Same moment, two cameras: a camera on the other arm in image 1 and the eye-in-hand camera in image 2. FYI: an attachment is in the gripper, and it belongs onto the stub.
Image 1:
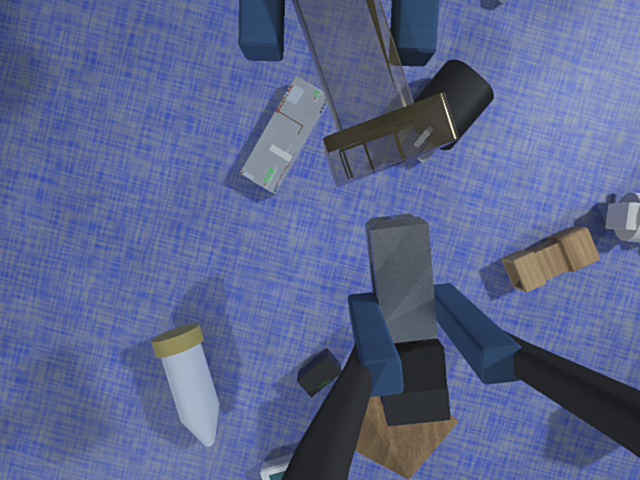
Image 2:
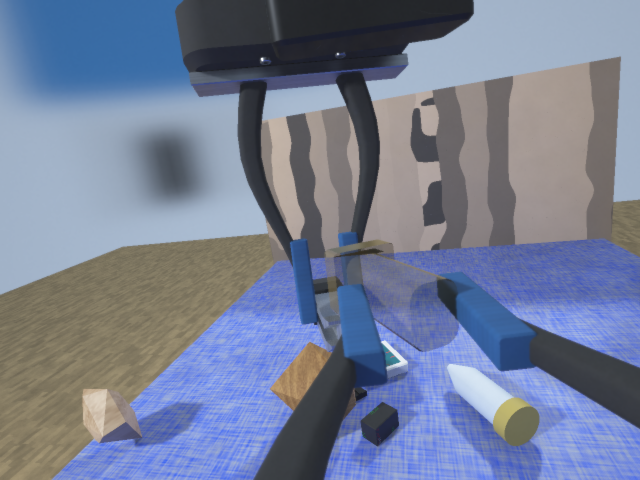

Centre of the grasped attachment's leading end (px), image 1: (389, 166)
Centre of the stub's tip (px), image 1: (393, 217)
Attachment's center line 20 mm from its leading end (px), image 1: (359, 80)
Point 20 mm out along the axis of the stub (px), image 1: (387, 152)
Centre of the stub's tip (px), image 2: (344, 333)
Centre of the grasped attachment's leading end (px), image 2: (355, 274)
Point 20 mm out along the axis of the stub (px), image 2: (354, 352)
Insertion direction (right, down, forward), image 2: [-0.14, -0.13, 0.98]
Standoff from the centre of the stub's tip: 15.0 mm
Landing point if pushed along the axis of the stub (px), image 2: (347, 266)
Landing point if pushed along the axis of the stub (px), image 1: (395, 232)
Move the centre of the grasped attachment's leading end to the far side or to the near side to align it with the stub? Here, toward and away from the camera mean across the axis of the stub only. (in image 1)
Far side
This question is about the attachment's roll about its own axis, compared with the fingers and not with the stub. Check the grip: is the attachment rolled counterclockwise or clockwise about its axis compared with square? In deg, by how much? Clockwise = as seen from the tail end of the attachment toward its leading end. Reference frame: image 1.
1.1° clockwise
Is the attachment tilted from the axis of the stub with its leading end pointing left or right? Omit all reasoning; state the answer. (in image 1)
Right
